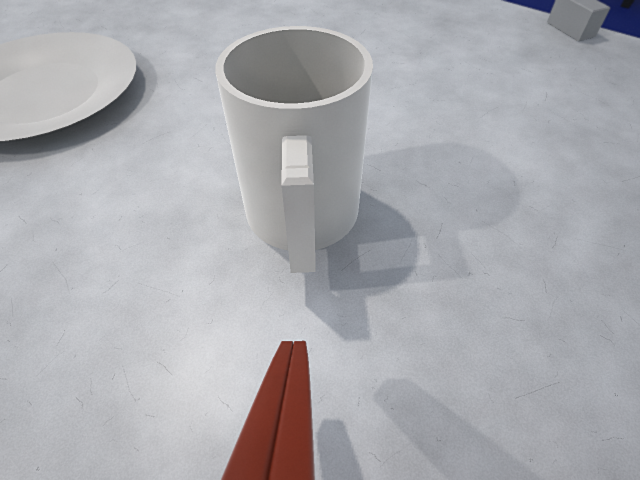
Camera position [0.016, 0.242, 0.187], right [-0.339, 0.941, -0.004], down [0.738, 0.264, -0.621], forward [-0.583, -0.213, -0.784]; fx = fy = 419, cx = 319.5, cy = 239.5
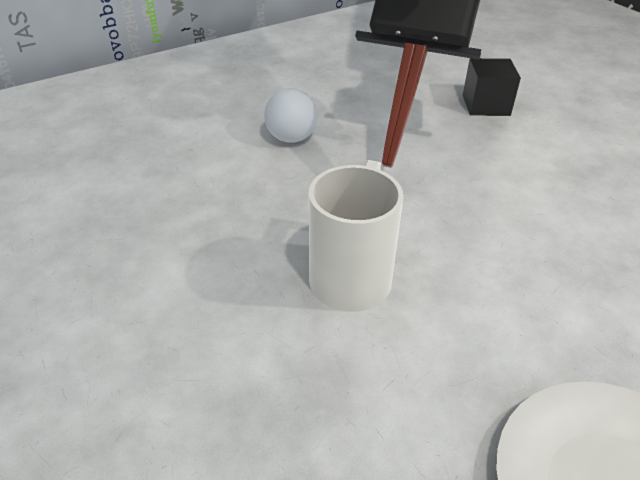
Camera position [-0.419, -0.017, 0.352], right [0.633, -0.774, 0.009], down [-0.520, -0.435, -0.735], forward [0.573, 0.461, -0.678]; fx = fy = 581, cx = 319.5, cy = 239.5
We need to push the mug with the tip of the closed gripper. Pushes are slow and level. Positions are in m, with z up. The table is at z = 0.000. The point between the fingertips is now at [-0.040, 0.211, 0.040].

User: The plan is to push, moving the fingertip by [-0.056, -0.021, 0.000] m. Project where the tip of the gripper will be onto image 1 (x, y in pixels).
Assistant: [296, 229]

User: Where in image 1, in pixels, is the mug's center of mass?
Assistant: [299, 162]

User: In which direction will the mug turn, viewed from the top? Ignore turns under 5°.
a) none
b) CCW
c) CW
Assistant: a

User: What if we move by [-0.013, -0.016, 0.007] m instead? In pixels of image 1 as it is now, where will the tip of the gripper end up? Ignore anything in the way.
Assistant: [267, 303]

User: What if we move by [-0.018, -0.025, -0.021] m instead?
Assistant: [258, 318]
